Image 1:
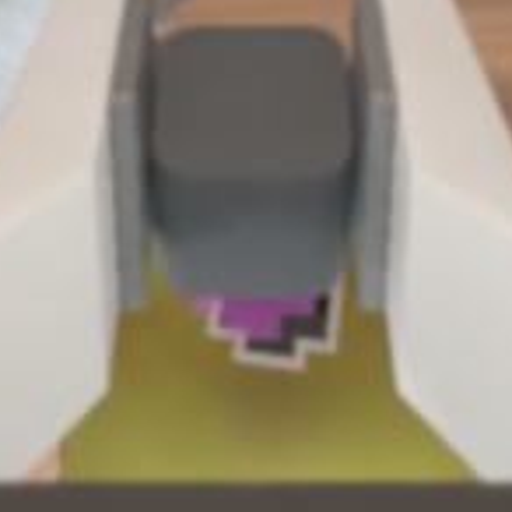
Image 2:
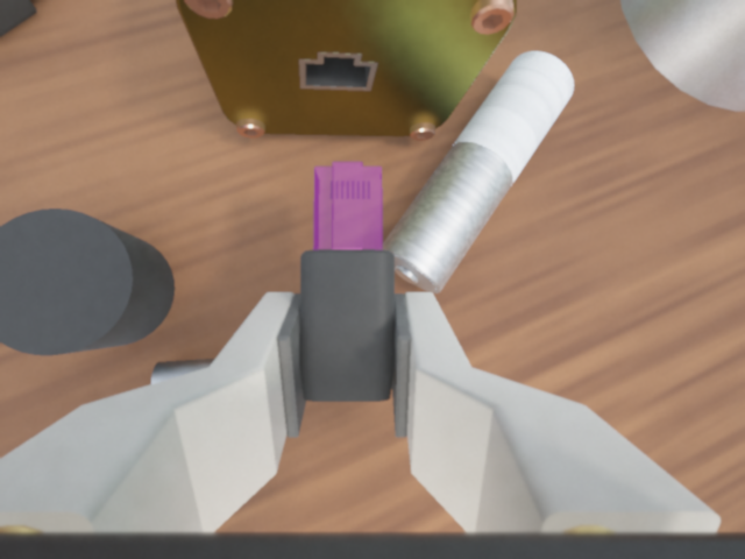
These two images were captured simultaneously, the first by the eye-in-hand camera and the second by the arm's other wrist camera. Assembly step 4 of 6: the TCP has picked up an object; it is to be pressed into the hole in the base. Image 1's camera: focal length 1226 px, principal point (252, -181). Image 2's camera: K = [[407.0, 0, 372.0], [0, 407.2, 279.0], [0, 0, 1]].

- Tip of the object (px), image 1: (252, 280)
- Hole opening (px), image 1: (276, 301)
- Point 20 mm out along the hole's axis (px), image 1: (269, 236)
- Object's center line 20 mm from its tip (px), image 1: (252, 200)
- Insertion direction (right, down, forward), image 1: [0.05, 0.62, 0.78]
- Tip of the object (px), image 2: (349, 172)
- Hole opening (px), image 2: (337, 76)
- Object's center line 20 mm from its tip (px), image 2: (348, 283)
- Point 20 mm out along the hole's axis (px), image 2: (341, 175)
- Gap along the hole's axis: 21 mm
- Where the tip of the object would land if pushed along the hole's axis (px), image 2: (344, 61)
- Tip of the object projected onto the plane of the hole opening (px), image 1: (261, 343)

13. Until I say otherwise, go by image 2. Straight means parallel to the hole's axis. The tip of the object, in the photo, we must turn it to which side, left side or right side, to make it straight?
left

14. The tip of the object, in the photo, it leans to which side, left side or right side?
right

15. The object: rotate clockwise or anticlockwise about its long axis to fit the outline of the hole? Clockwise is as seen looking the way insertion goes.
Clockwise

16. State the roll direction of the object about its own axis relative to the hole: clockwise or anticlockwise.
Anticlockwise

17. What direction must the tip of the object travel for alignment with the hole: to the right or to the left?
Left

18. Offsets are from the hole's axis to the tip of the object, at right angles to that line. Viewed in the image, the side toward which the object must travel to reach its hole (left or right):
Left

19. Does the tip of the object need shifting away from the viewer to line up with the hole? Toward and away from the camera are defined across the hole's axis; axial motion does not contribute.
Yes

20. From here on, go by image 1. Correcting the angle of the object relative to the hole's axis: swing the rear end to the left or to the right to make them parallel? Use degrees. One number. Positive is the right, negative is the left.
-3

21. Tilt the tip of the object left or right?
Right
